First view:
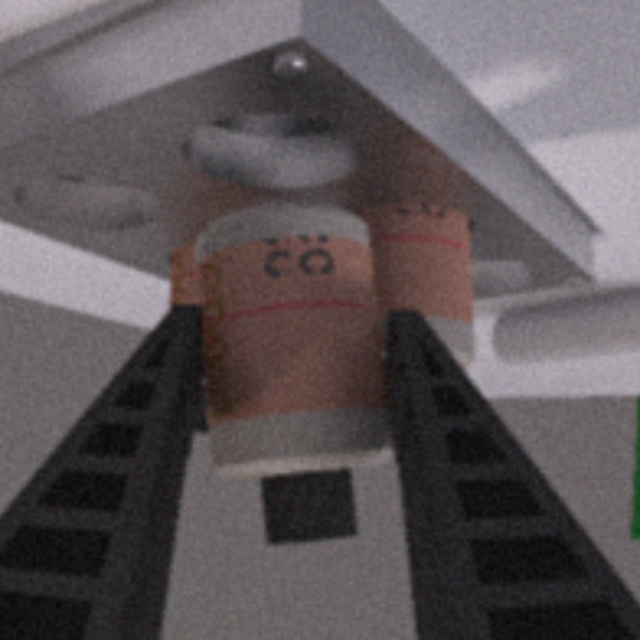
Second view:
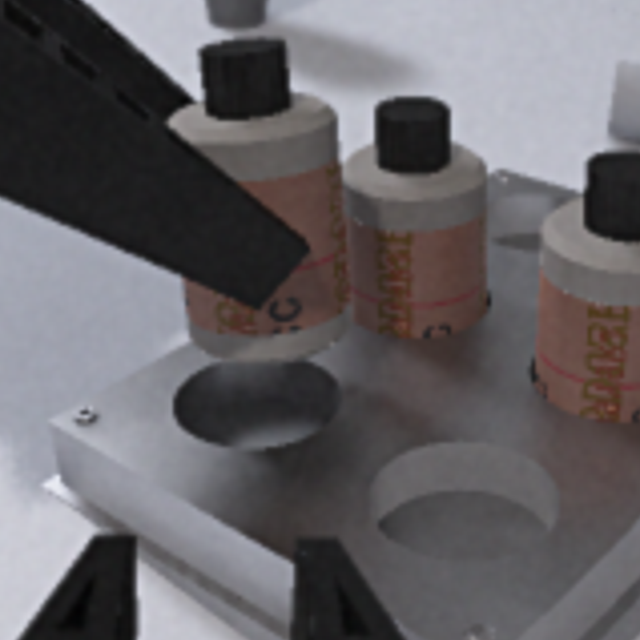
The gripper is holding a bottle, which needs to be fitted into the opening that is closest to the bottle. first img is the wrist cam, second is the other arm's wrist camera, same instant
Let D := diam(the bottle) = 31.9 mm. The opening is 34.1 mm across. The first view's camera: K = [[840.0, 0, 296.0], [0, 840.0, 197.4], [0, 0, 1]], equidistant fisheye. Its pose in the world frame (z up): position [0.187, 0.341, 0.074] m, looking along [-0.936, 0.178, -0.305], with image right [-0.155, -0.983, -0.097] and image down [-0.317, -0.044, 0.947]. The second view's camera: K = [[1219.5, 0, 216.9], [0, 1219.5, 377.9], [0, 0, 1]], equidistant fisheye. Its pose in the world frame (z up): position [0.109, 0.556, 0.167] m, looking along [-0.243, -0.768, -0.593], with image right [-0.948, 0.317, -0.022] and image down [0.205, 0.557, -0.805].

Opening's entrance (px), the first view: (273, 154)
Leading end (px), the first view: (280, 229)
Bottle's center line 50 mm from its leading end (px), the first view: (308, 500)
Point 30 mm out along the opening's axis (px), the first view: (269, 310)
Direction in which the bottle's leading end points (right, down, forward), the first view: [-0.10, -0.93, 0.36]
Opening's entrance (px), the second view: (256, 398)
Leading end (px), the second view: (271, 334)
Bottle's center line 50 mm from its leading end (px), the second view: (245, 82)
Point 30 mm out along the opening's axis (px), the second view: (244, 265)
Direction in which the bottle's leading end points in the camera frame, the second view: [0.11, 0.90, 0.43]
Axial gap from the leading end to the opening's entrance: 13.4 mm
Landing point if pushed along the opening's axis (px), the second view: (275, 391)
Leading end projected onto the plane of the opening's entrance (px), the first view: (282, 163)
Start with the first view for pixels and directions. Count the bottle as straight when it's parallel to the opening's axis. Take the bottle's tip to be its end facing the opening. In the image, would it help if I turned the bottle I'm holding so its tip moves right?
Yes
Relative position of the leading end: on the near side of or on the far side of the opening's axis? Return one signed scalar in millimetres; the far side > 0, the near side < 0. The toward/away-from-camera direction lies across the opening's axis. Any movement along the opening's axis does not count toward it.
4.1
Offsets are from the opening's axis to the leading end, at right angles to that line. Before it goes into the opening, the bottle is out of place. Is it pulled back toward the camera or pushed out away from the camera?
Pushed out
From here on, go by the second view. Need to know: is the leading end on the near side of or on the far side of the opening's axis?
Far side
